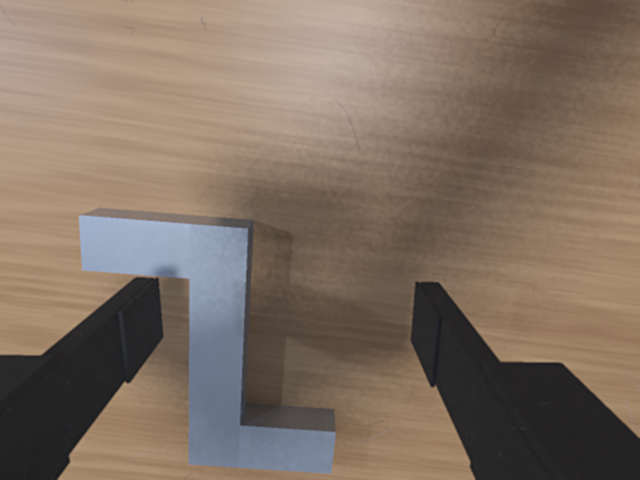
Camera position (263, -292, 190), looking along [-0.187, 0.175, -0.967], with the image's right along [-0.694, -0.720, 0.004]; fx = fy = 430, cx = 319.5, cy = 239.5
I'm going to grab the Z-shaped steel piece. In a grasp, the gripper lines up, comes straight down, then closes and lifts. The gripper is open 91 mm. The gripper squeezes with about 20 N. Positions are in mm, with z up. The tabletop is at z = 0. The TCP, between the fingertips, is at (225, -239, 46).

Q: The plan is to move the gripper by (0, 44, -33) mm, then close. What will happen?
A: It's held firmly, and lifts cleanly.
